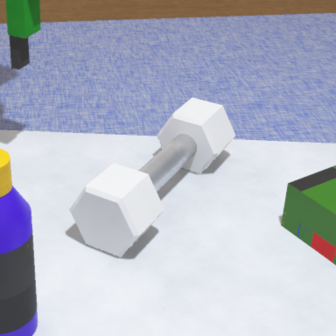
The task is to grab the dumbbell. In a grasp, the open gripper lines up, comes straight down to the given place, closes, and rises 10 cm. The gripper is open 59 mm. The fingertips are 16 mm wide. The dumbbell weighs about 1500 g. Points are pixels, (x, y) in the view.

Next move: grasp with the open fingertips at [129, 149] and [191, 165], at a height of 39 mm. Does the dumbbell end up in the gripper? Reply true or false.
false
